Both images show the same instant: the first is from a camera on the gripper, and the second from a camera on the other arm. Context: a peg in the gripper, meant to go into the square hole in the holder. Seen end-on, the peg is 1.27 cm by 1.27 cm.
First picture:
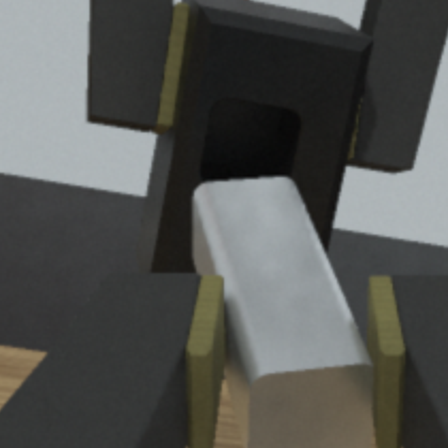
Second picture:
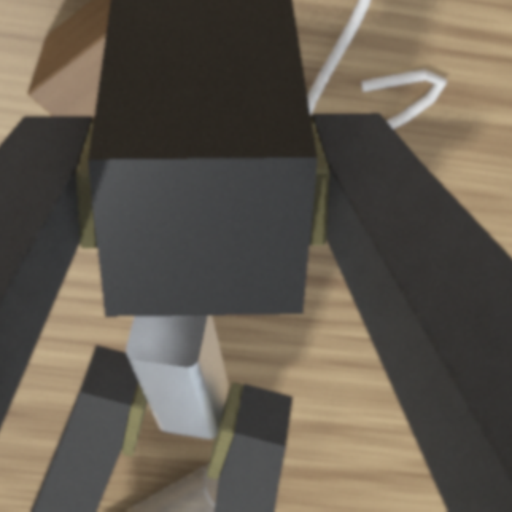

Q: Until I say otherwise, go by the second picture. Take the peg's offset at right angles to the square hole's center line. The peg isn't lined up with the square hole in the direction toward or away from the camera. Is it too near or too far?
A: Too far
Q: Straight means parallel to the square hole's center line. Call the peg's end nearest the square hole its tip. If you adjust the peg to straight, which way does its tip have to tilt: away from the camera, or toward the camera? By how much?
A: Away from the camera, 14.2 degrees
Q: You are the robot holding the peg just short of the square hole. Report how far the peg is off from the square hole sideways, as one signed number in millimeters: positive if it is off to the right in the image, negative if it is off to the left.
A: -4.0 mm
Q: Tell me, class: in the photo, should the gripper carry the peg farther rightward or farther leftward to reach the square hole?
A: It should carry it farther rightward.
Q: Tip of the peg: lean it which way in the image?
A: Right
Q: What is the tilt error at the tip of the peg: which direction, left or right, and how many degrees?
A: Left, 6.6°
